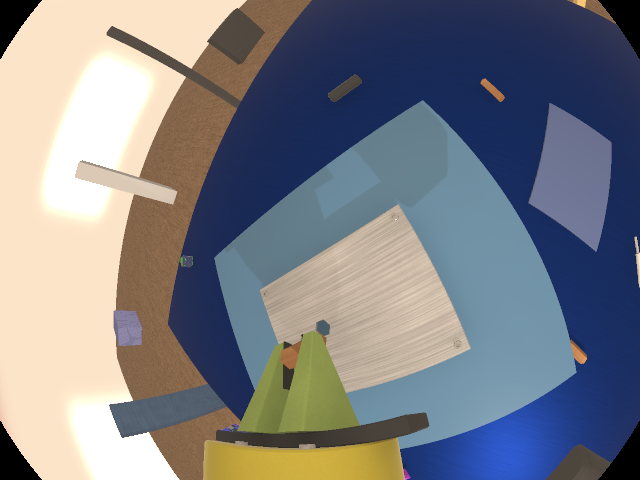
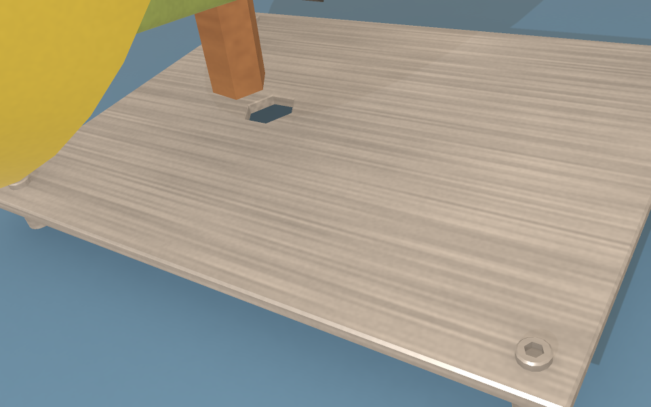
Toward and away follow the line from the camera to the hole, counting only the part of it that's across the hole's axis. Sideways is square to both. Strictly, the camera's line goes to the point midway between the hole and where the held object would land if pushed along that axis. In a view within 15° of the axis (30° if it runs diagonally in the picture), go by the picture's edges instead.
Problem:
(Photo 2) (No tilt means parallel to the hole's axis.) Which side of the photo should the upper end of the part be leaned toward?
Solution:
The left.
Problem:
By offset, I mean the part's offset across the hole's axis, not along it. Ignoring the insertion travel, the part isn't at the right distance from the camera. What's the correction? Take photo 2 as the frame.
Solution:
Move it farther from the camera.
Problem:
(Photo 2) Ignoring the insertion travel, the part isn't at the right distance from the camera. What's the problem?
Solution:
It's too close to the camera.
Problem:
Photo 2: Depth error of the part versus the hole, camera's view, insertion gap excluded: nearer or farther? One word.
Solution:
nearer
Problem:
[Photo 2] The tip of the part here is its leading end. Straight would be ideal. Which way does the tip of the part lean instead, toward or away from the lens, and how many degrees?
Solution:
Away from the lens, 8.7°
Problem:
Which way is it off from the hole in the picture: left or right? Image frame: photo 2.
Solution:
Left
